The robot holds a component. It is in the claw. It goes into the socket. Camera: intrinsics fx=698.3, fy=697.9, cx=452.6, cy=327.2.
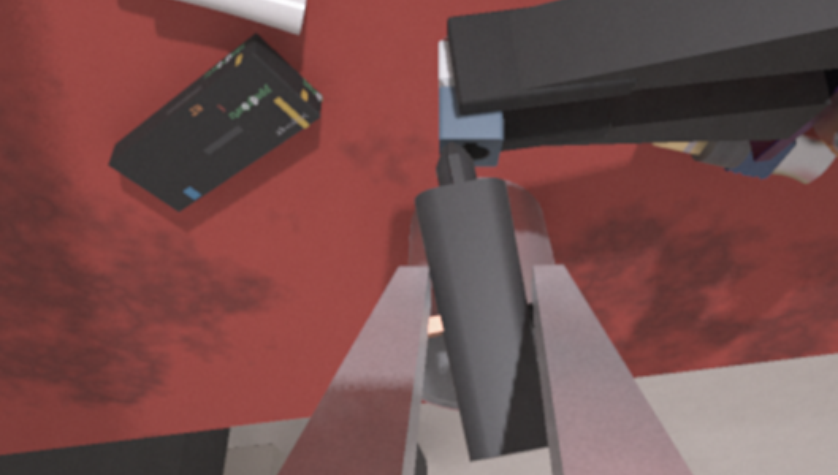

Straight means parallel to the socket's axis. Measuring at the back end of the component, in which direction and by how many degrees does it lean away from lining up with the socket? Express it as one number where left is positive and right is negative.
-10°

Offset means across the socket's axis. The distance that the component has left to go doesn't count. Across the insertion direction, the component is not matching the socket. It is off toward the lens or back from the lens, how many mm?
Toward the lens, 4 mm.

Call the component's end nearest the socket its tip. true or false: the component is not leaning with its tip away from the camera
false

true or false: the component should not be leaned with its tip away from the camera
true

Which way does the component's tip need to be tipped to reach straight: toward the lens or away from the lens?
Toward the lens, by 4°.

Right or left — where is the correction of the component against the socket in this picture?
Right

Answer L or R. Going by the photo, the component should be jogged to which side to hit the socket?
R

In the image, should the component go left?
No
